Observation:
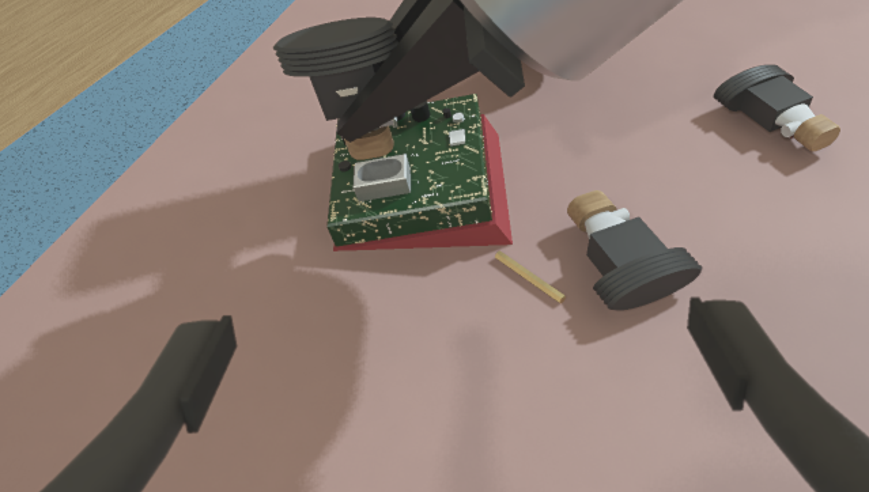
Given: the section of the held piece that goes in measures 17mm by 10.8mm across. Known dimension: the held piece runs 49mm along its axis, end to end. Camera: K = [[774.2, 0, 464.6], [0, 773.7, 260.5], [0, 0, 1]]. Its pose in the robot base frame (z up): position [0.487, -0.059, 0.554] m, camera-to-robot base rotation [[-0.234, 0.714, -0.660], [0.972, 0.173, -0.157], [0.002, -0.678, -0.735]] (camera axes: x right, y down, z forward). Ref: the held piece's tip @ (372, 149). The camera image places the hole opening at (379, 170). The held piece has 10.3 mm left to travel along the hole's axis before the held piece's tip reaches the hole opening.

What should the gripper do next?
It's lined up and straight, so slide it straight in.
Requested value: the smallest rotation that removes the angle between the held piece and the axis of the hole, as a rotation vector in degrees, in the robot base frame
[0, 0, 0]
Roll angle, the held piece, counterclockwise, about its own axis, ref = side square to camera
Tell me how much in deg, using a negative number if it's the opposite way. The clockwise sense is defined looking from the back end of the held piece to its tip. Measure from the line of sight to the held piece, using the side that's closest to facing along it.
-14
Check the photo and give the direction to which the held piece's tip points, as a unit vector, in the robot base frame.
[-0.05, 0.18, -0.98]
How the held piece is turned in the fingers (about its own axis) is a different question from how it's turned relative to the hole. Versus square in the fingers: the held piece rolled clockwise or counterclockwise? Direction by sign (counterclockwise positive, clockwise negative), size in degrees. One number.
0
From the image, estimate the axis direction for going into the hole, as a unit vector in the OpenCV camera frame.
[0.18, 0.66, 0.73]
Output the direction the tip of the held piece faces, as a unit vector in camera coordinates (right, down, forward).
[0.18, 0.66, 0.73]
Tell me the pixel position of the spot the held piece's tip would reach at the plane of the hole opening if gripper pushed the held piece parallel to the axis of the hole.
(379, 170)
